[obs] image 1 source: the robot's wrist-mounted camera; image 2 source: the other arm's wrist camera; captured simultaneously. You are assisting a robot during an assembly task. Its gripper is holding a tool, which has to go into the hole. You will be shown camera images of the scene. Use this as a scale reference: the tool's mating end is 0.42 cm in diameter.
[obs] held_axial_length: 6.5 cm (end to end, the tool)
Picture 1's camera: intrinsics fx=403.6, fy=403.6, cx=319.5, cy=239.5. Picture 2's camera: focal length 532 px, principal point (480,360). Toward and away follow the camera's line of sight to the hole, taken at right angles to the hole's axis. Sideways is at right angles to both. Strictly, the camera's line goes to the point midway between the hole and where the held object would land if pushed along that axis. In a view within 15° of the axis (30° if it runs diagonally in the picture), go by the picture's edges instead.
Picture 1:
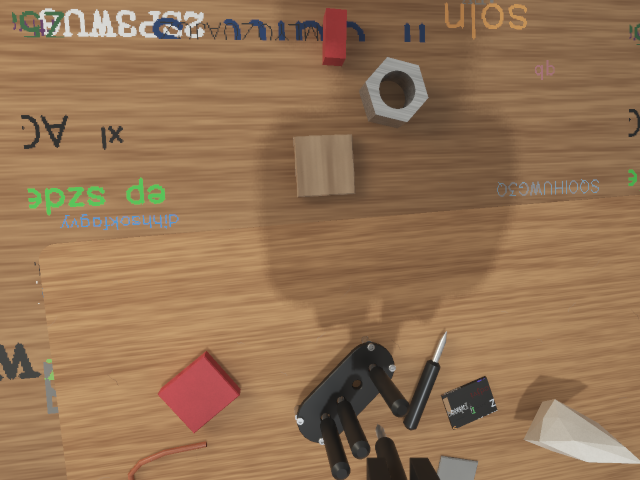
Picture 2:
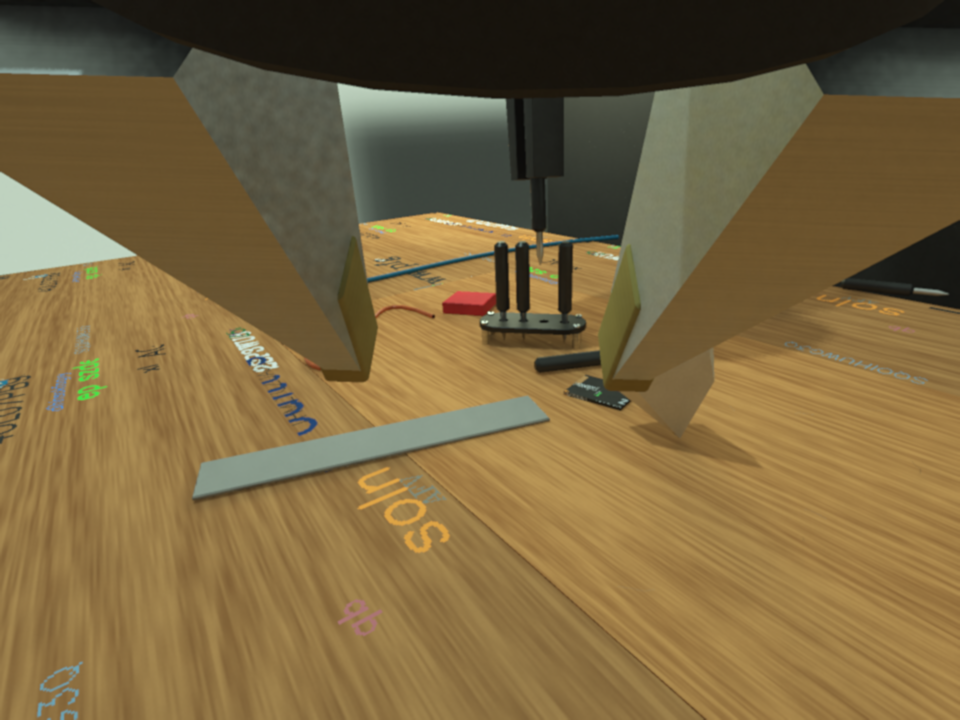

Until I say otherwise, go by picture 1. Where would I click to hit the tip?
(377,424)
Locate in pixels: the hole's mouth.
(357,385)
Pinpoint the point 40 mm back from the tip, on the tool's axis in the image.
(392,470)
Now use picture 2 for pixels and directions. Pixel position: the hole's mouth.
(543,321)
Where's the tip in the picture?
(540,265)
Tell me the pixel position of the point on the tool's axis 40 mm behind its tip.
(538,196)
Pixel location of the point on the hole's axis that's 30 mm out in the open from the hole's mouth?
(543,275)
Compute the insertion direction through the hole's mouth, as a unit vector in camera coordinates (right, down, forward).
[0.05, 0.92, 0.40]
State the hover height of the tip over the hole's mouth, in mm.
37.3 mm
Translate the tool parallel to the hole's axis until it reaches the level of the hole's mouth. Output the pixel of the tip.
(540,323)
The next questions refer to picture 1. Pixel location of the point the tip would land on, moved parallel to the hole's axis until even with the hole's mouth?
(360,391)
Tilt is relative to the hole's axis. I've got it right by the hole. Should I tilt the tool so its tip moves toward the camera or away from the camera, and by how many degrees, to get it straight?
Tip toward the camera, 7°
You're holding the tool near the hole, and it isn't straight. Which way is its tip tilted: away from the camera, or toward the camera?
away
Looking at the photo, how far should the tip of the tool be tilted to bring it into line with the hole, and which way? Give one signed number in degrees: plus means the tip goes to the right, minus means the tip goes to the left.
-5°
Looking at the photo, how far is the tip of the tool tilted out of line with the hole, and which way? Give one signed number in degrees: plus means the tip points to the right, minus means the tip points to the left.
5°
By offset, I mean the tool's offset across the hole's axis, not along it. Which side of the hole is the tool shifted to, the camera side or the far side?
The far side, 4.3 mm.
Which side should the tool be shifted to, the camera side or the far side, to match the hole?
The camera side, 4.3 mm.
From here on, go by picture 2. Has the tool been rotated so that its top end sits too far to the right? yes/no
no
